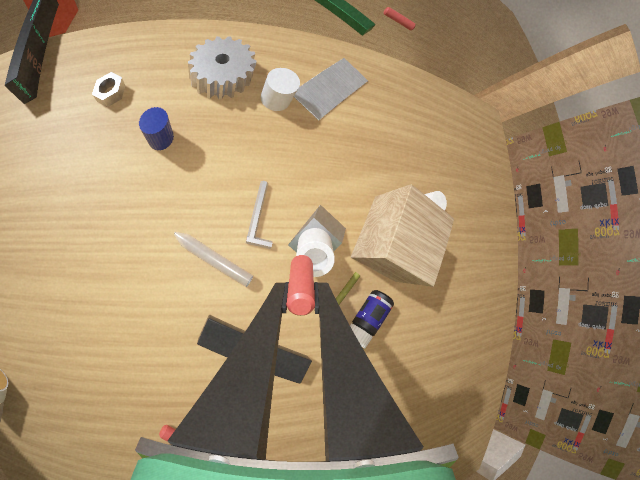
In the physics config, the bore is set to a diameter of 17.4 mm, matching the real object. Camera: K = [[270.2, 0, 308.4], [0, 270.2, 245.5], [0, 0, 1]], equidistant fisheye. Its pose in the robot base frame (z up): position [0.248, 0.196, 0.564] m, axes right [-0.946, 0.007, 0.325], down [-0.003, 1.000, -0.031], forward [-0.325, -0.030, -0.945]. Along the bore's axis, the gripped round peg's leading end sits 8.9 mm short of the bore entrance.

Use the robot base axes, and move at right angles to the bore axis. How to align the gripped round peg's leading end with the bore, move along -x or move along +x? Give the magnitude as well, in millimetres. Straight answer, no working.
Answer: 8.6 mm -x
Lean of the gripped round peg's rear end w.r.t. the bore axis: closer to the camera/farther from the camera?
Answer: Farther
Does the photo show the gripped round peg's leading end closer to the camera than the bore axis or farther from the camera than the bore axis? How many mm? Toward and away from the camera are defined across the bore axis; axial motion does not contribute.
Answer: 1.1 mm closer
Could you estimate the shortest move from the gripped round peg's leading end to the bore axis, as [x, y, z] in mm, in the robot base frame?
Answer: [-8.6, 1.3, 2.5]
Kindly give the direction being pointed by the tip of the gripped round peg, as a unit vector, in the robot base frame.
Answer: [-0.29, -0.42, -0.86]
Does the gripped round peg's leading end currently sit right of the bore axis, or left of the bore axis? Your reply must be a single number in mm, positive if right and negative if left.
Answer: -8.9
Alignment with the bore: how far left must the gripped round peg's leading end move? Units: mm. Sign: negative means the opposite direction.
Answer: -8.9
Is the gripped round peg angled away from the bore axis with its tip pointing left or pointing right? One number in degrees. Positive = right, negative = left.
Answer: -1.3
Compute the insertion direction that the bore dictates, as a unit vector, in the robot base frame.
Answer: [-0.31, -0.38, -0.87]
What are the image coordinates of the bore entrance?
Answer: (315,259)
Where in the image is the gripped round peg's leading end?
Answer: (301,263)
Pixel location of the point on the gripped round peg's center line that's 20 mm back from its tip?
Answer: (301,278)
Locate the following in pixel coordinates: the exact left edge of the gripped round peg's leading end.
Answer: (294,263)
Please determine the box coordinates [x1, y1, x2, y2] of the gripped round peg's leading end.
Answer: [294, 256, 309, 270]
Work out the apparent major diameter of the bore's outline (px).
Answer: 25
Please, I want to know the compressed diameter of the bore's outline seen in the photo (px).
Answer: 23
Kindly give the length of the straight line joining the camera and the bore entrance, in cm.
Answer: 18.6 cm
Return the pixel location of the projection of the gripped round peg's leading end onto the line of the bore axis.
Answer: (315,265)
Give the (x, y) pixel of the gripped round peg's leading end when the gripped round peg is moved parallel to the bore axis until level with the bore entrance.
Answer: (302,258)
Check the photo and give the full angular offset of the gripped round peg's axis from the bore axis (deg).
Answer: 3.0
